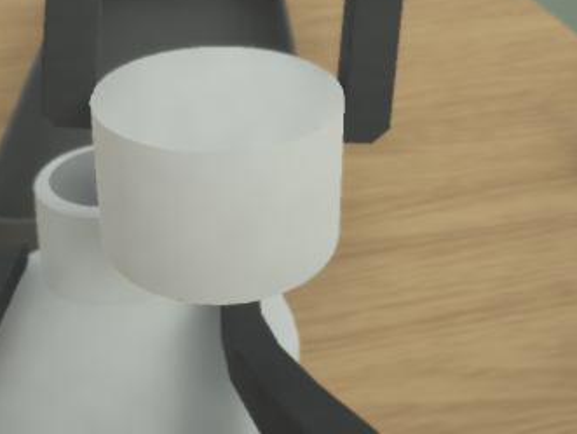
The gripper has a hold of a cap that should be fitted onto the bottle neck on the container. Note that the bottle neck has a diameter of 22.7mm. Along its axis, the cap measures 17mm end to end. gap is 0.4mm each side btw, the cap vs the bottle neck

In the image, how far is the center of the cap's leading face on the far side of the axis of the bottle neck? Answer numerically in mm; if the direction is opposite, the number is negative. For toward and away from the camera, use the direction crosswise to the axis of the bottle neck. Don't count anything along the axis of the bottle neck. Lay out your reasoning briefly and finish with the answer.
Leading end at x=219, y=224, bottle neck at x=113, y=174
Gap along the axis ≈ 4.3 mm
Pushed straight on, it lands at x=219, y=256
Its miss has a component of 86.8 px closer to the camera
Scale that way ≈ 3.94 px/mm
Offset = 86.8 / 3.94 = 22.0 mm
Final answer: -22.0

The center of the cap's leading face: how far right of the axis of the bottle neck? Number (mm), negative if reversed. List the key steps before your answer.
Leading end at x=219, y=224, bottle neck at x=113, y=174
Gap along the axis ≈ 4.3 mm
Pushed straight on, it lands at x=219, y=256
Its miss has a component of 102.9 px right
Scale that way ≈ 7.56 px/mm
Offset = 102.9 / 7.56 = 13.6 mm
Final answer: +13.6

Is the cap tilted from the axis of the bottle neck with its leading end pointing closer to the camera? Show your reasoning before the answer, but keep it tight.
If it were straight, the cap would be seen about 59° from end-on
It's seen about 55° from end-on
Its back end leans 59 - 55 = 4° closer to the camera, so its leading end points farther from the camera
Final answer: No

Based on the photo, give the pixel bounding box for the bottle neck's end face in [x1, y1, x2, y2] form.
[37, 142, 186, 212]

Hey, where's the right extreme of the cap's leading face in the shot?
x=334, y=215

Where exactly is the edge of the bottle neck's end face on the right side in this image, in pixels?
x=186, y=170

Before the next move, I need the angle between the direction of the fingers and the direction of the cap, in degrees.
13°
